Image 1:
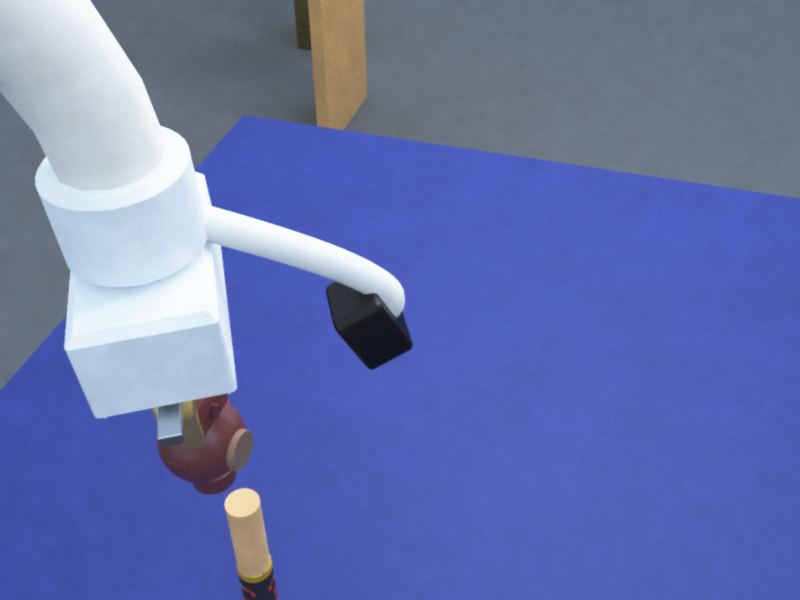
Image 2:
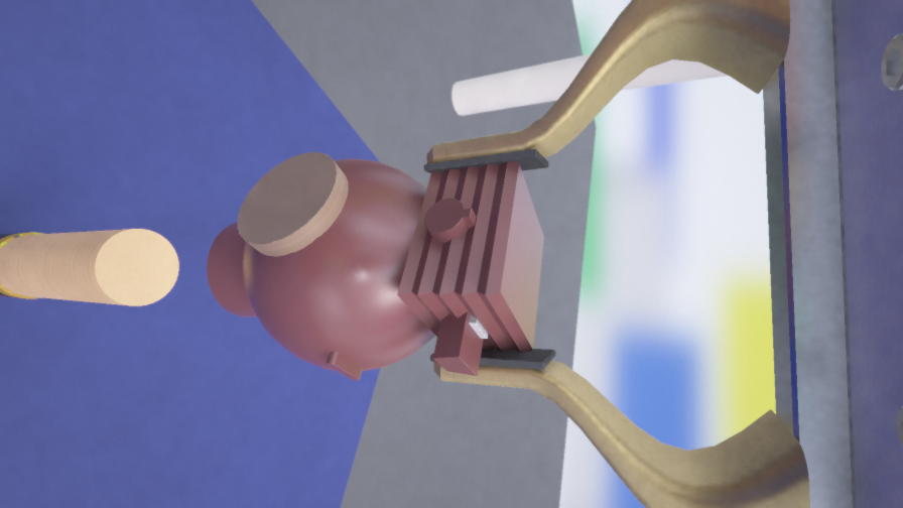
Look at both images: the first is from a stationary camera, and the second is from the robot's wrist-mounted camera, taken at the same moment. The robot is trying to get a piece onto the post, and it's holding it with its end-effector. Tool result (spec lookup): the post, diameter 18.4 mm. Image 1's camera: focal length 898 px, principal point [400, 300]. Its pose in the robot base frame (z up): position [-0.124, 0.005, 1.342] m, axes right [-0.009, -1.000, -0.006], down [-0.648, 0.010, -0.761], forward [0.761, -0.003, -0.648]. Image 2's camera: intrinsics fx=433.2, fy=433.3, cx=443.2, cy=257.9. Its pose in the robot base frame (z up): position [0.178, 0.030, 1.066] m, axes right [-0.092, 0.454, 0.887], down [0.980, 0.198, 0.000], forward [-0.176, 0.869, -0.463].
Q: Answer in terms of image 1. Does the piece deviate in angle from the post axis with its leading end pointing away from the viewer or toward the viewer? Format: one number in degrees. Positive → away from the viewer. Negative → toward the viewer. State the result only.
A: +2
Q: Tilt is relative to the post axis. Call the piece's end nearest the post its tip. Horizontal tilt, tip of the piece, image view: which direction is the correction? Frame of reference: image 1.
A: Left
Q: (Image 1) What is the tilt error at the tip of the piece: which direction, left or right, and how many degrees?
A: Right, 3°
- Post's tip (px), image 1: [242, 502]
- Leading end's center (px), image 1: [214, 476]
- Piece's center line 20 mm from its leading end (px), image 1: [206, 452]
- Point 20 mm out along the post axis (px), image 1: [237, 478]
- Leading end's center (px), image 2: [249, 268]
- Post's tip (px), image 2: [140, 267]
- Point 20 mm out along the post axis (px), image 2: [191, 268]
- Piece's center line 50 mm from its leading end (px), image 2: [441, 262]
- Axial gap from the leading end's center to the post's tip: 24.3 mm
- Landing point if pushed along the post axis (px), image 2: [186, 267]
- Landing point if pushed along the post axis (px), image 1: [220, 505]
